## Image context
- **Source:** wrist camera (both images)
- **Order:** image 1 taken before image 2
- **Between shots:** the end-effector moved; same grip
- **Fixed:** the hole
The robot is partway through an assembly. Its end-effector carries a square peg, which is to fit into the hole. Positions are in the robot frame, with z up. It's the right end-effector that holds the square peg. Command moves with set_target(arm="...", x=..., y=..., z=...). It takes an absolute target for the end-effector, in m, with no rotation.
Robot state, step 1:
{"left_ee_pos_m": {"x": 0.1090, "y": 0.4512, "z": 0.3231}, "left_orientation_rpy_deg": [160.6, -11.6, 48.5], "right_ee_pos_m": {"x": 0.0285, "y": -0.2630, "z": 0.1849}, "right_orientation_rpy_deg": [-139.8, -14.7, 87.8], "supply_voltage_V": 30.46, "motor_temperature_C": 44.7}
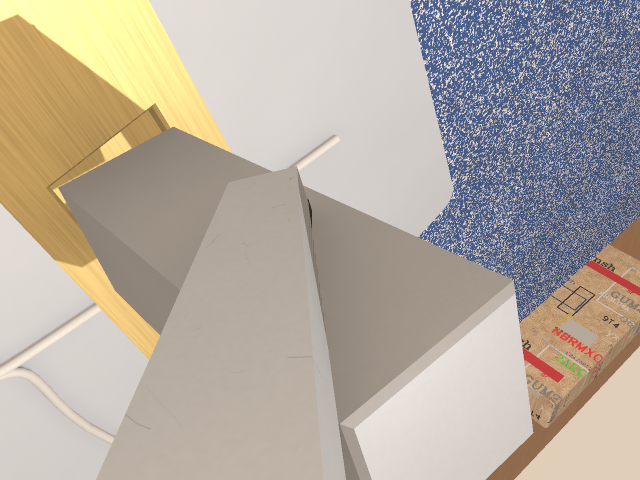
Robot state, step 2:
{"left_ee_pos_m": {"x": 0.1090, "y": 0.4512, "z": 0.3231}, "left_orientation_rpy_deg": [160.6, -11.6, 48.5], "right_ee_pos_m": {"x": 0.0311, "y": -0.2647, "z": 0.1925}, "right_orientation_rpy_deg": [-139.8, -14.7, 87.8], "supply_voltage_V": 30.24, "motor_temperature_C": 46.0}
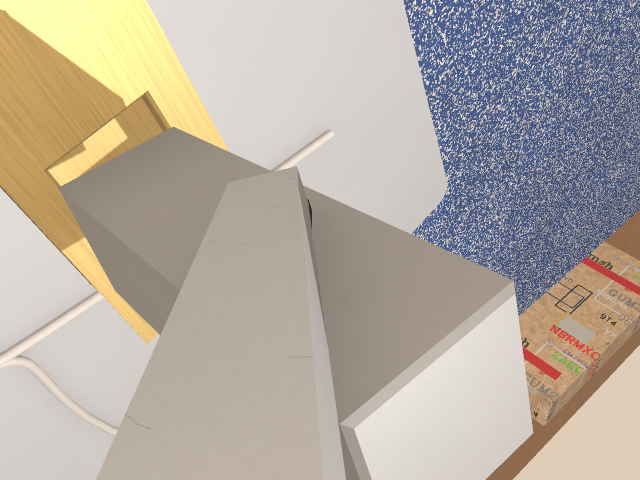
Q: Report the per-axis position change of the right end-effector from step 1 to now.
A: {"x": 0.0026, "y": -0.0017, "z": 0.0076}
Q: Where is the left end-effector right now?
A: {"x": 0.1090, "y": 0.4512, "z": 0.3231}
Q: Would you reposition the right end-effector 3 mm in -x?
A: set_target(arm="right", x=0.0281, y=-0.2647, z=0.1925)
